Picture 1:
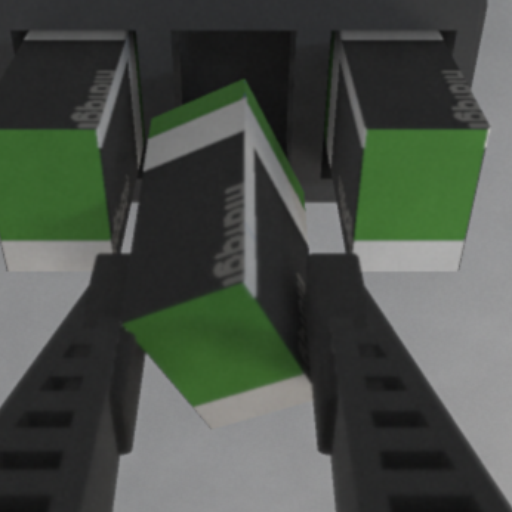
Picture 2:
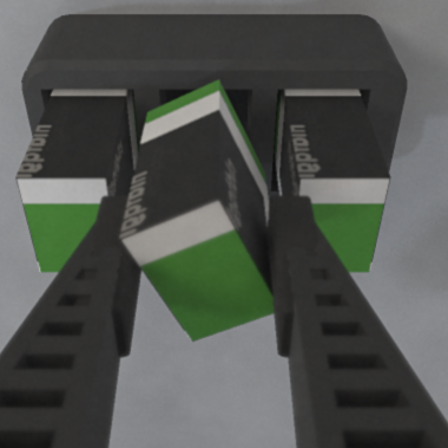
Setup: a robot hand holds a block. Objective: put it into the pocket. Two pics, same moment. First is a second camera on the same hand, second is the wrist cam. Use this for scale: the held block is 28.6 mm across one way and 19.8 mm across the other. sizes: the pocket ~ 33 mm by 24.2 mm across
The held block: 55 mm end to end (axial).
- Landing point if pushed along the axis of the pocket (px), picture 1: [231, 135]
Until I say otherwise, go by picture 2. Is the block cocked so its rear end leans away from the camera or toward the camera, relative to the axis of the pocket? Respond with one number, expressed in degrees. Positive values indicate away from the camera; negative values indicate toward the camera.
-5
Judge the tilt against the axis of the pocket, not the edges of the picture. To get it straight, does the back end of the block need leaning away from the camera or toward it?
Away from the camera
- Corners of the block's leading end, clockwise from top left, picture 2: [147, 111], [218, 79], [264, 172], [198, 199]
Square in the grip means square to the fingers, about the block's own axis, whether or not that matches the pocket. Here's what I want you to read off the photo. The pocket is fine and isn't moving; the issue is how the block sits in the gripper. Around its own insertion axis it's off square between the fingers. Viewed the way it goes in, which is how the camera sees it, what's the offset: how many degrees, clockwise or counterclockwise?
25 degrees counterclockwise
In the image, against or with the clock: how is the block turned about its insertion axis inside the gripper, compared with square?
against the clock
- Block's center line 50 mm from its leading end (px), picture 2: [204, 261]
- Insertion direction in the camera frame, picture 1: [0.00, -0.63, 0.78]
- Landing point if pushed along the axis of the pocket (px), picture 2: [208, 125]
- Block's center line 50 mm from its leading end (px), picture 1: [226, 339]
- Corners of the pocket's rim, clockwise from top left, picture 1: [170, 29], [296, 29], [290, 179], [179, 179]
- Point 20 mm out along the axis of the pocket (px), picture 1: [233, 157]
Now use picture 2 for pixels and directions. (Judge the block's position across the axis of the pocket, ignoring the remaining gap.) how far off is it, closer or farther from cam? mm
closer, 5.8 mm
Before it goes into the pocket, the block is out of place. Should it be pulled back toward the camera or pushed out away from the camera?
Pushed out
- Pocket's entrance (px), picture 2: [206, 143]
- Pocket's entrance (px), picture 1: [234, 109]
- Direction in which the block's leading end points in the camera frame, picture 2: [0.00, -0.57, 0.82]
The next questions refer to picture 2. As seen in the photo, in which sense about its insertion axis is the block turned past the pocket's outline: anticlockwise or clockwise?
anticlockwise
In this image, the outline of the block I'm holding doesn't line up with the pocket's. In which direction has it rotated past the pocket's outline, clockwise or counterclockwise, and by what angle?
Counterclockwise, 25°.
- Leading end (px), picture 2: [208, 142]
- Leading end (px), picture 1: [230, 155]
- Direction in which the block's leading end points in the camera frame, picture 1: [0.00, -0.70, 0.72]
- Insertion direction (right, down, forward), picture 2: [0.00, -0.64, 0.77]
